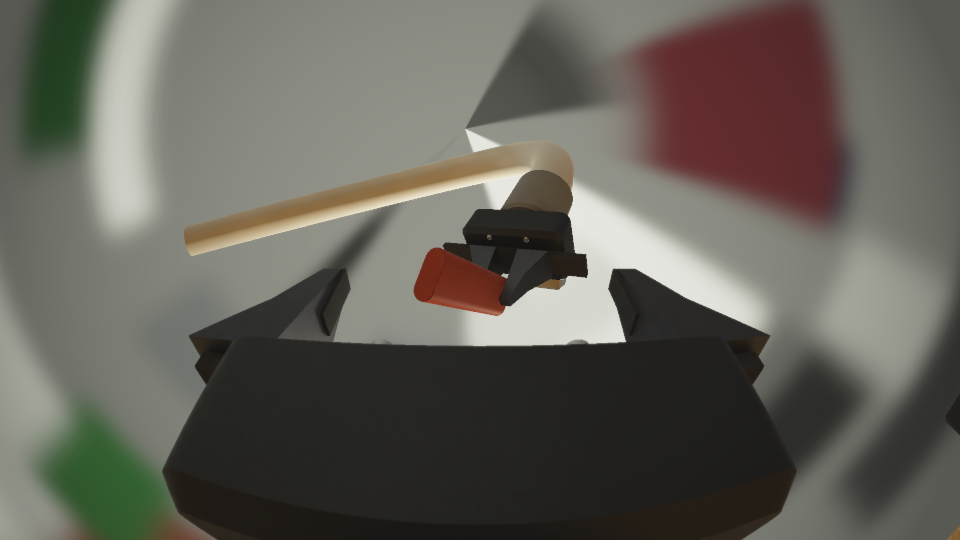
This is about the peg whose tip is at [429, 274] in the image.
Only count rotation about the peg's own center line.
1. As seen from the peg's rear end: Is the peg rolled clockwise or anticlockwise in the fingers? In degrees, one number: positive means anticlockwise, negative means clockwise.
12
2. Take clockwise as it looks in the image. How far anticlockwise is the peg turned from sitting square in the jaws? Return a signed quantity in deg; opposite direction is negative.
-12
